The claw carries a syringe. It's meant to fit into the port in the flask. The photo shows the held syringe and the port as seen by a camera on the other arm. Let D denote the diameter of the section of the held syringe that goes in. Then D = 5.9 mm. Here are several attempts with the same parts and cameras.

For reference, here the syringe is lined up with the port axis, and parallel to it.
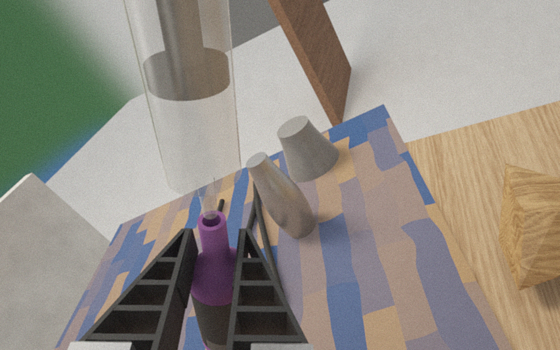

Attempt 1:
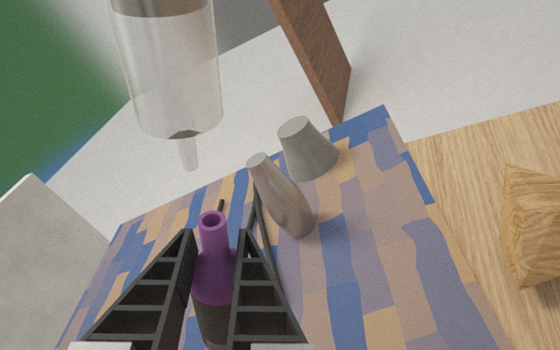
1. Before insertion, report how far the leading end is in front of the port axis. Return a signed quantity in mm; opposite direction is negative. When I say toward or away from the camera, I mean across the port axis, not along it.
-1.9
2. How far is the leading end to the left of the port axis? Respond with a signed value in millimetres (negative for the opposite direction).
3.7
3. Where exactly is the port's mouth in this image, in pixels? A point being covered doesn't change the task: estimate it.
(211, 220)

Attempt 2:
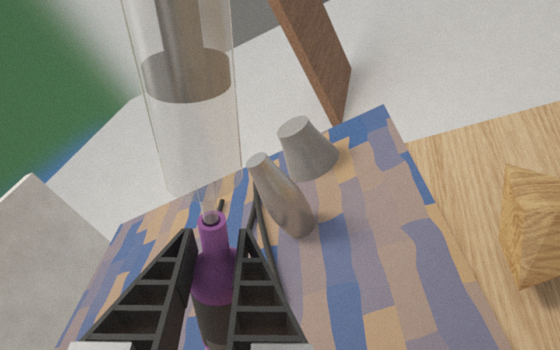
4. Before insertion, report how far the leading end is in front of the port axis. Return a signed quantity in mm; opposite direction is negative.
3.3
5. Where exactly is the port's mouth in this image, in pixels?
(211, 220)

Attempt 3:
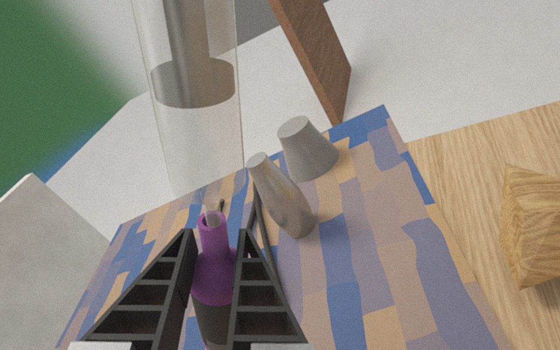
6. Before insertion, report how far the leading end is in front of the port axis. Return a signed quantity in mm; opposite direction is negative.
2.0
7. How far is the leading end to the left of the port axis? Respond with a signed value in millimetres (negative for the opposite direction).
-0.7
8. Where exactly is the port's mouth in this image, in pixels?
(211, 220)

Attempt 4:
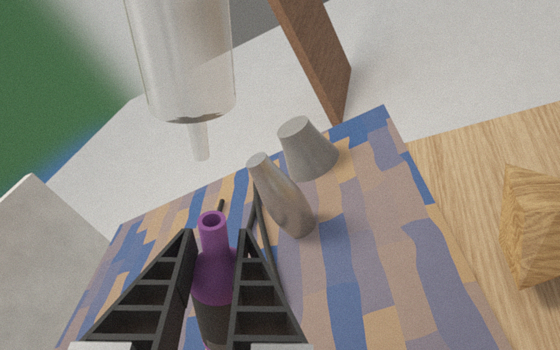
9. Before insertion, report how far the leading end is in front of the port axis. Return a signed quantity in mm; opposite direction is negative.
0.2
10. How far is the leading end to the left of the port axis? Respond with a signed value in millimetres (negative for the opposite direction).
0.0
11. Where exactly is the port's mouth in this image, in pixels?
(211, 220)

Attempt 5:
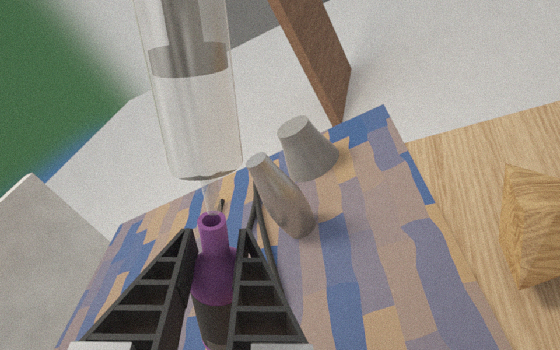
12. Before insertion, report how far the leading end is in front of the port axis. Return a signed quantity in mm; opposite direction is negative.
-0.1
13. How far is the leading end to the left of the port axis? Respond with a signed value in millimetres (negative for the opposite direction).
-1.4
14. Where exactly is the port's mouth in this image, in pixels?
(211, 220)

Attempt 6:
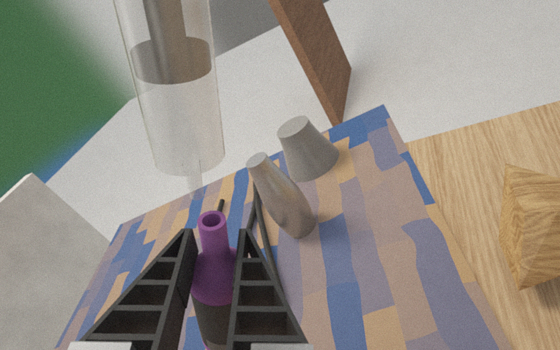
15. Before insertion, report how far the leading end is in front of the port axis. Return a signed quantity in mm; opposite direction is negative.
-11.0
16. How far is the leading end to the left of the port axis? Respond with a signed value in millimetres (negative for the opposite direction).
3.5
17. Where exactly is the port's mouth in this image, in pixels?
(211, 220)

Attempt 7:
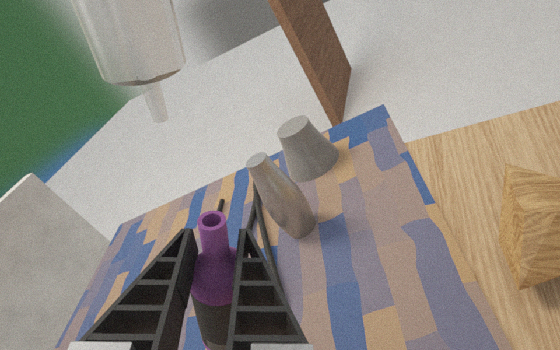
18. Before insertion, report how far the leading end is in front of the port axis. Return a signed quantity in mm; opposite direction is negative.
-15.7
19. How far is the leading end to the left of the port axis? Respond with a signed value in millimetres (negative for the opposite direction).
9.8
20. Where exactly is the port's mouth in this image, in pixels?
(211, 220)
